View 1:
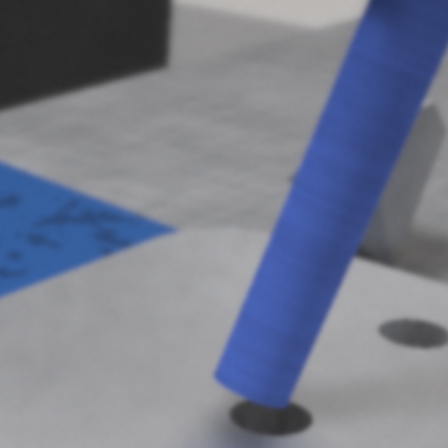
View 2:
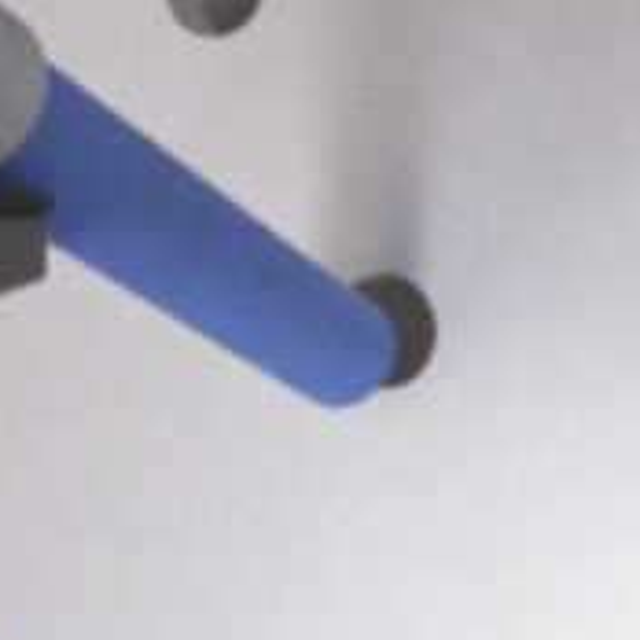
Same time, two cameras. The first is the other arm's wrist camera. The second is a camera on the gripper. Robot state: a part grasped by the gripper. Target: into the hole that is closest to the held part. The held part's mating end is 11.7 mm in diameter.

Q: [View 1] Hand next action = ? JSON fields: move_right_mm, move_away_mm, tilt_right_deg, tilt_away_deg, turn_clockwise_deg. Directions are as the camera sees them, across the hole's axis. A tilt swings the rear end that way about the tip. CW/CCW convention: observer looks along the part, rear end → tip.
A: {"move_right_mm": 3.4, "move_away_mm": -1.3, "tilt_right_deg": -16, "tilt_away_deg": -10, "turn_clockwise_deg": 0}
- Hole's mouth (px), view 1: (271, 416)
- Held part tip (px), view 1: (250, 389)
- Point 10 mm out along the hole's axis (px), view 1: (279, 352)
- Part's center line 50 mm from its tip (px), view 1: (405, 30)
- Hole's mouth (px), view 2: (383, 331)
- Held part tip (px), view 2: (343, 354)
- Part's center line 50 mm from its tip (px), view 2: (67, 168)
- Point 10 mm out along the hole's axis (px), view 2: (339, 334)
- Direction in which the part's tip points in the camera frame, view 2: [0.27, 0.34, 0.90]
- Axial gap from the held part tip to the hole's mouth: 3 mm
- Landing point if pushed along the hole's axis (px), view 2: (358, 353)
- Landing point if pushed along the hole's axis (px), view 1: (248, 410)
